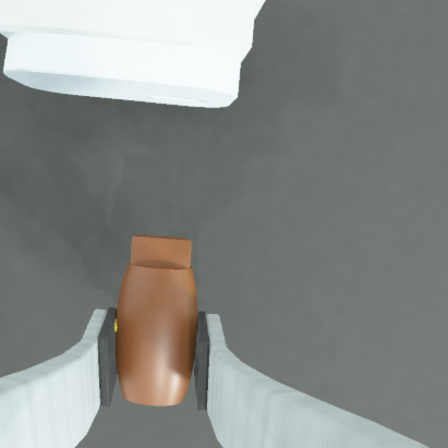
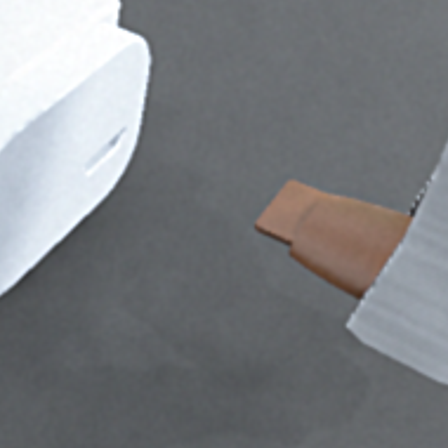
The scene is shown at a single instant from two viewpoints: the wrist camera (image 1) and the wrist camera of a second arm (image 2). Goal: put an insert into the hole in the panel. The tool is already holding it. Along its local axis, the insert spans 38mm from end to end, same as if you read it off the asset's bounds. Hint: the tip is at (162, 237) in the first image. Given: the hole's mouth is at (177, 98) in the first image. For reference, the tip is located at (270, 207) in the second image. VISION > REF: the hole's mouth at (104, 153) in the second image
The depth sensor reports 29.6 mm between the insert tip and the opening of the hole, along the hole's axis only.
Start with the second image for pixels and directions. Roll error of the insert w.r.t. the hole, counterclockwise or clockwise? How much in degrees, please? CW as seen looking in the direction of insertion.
0 deg

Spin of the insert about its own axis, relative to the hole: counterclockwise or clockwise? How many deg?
0 deg

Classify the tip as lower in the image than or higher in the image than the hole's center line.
Higher

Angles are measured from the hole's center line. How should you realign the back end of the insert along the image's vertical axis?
Tilt it down

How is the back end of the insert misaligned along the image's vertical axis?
Tilted up

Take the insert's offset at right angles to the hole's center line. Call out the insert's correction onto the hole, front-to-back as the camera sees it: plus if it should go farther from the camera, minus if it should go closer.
+3.8 mm

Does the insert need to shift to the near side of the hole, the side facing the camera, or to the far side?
far
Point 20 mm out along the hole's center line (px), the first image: (168, 190)
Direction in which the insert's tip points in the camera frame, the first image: [0.07, -0.99, 0.07]
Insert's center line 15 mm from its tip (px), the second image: (369, 250)
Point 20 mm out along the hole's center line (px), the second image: (208, 203)
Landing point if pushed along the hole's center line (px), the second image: (106, 130)
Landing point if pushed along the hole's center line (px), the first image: (176, 95)

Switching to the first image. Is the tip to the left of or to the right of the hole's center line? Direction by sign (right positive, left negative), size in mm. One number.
-0.5
